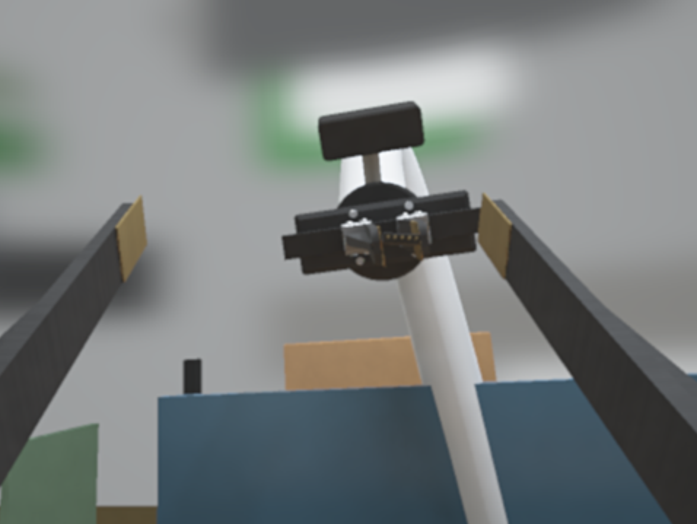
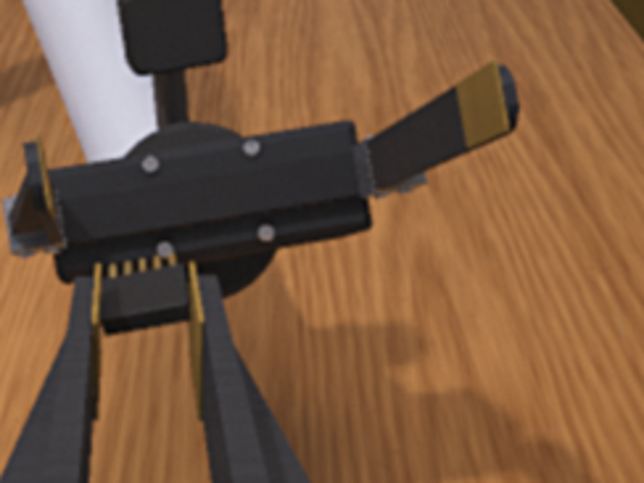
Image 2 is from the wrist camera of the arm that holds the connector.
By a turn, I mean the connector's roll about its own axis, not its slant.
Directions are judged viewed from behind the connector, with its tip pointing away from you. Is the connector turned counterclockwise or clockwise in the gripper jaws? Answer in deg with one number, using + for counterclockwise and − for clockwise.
11.3

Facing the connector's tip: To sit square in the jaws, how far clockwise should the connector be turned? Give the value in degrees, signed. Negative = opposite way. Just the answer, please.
-11.3
